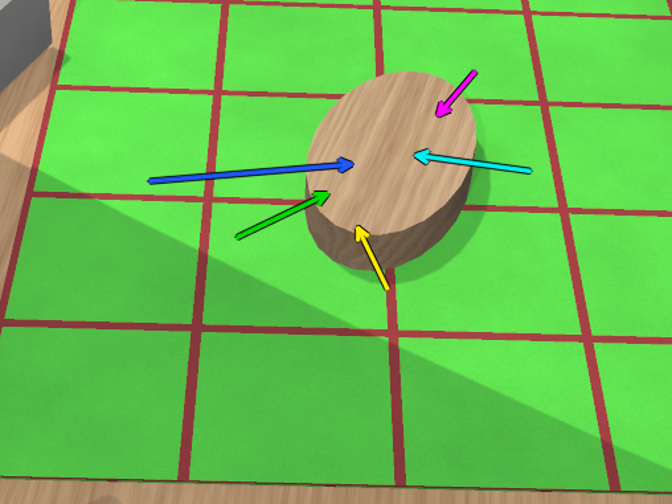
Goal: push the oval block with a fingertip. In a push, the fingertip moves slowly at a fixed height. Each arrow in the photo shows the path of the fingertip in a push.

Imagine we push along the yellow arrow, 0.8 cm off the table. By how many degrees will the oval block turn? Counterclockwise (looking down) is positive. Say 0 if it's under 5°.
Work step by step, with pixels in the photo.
The push goes from (387, 288) to (358, 228).
In the photo, it goes mostly up.
The center of mass is at (391, 165).
The push's line passes left of the center of mass.
Pushing up, left of the center of mass, turns it clockwise.
Answer: -11
